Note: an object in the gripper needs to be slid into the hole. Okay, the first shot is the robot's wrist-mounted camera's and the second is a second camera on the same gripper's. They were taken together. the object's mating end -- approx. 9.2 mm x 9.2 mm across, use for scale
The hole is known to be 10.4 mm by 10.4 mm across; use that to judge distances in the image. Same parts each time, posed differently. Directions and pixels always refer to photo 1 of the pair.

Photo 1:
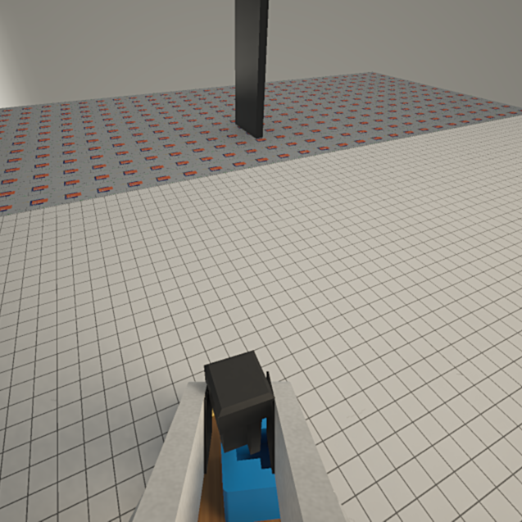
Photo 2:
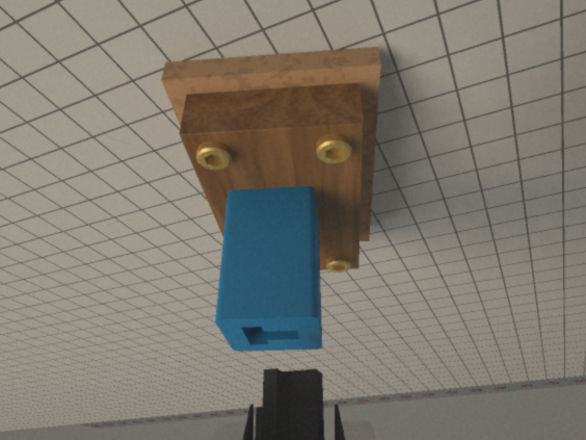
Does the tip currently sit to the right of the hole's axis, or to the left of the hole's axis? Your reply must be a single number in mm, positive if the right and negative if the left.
-4.6

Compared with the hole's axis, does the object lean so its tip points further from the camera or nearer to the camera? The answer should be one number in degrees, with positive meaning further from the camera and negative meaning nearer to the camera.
-2

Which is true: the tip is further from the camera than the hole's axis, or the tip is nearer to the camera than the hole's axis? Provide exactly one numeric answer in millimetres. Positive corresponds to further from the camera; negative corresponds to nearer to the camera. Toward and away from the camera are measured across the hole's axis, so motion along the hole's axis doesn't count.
-0.8
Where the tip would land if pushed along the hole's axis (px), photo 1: (238, 450)

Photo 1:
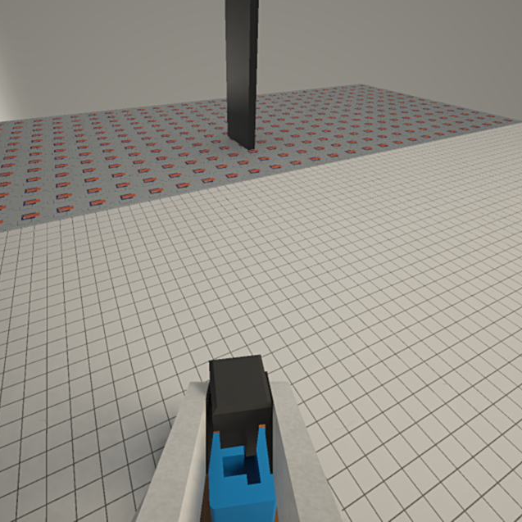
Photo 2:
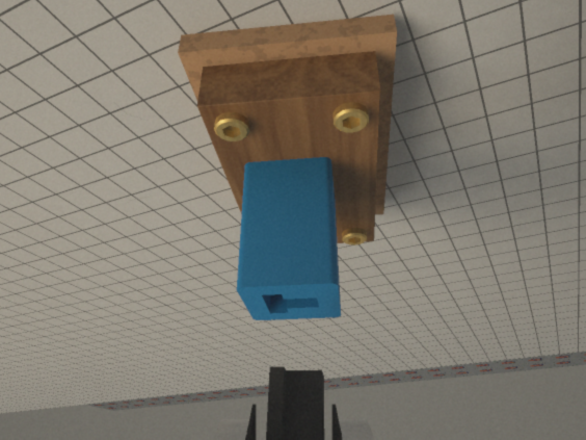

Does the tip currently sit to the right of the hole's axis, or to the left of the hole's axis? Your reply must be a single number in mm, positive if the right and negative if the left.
-1.2

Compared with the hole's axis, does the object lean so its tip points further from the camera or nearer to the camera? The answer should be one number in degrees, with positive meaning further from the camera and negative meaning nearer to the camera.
1

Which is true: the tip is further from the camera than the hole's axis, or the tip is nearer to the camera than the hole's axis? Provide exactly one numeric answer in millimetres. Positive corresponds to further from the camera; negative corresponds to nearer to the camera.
1.2
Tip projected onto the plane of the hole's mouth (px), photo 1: (236, 459)

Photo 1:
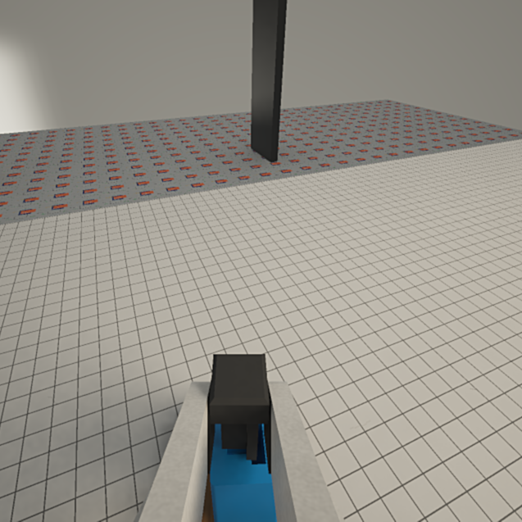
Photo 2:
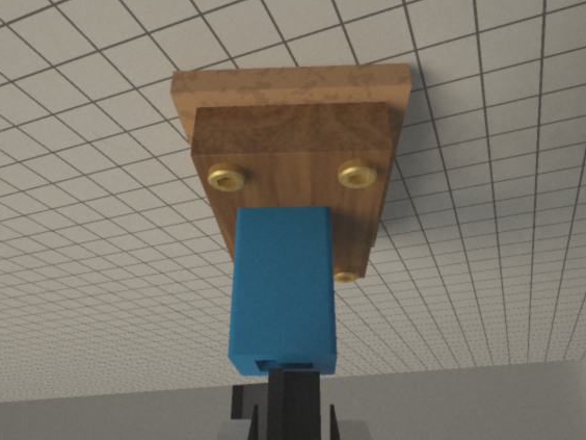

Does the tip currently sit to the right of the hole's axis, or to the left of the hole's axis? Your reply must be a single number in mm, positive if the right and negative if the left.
-1.7

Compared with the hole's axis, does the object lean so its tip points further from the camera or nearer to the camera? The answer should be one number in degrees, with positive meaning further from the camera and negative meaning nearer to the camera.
0

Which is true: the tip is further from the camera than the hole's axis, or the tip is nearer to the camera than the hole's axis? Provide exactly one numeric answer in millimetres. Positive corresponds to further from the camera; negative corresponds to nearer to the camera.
-0.1
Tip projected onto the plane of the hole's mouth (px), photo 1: (238, 443)

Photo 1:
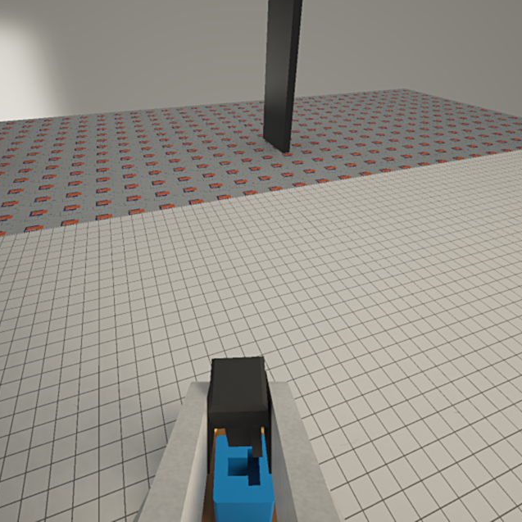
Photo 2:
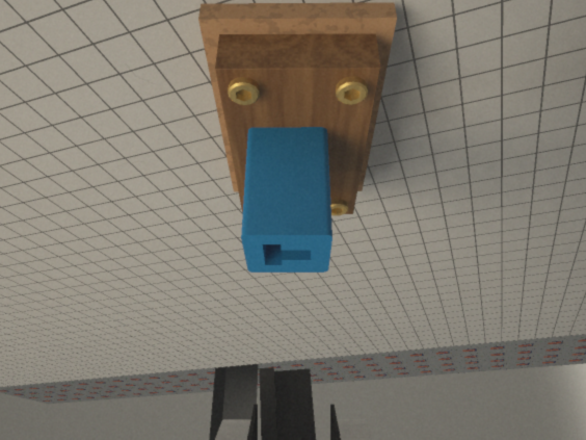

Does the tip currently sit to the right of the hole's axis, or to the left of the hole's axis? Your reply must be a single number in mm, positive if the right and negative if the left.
0.3

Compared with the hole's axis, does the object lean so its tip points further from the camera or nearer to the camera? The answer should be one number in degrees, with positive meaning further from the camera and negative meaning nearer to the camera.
2

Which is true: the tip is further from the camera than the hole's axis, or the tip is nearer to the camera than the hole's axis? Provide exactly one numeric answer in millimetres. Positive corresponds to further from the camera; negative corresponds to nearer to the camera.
-3.1
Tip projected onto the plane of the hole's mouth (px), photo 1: (244, 477)

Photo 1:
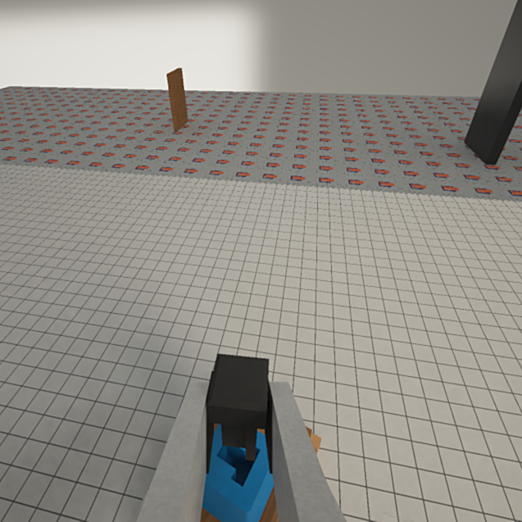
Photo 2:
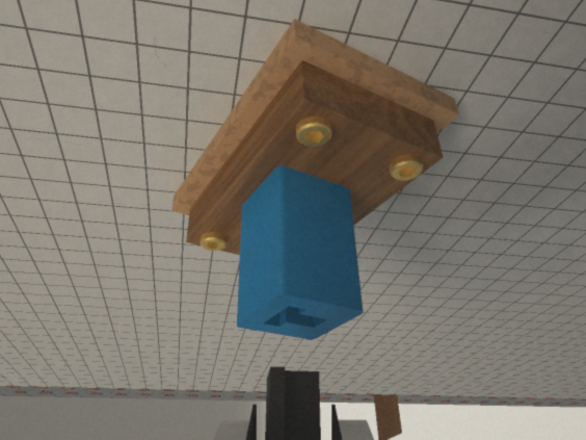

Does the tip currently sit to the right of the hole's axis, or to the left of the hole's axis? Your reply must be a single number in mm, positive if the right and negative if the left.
1.3

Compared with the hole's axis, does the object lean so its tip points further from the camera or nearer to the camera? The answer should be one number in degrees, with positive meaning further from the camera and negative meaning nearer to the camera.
-2

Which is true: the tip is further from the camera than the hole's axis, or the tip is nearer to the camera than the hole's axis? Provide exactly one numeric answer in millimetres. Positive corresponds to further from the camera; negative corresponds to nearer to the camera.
0.4
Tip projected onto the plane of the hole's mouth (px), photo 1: (240, 455)
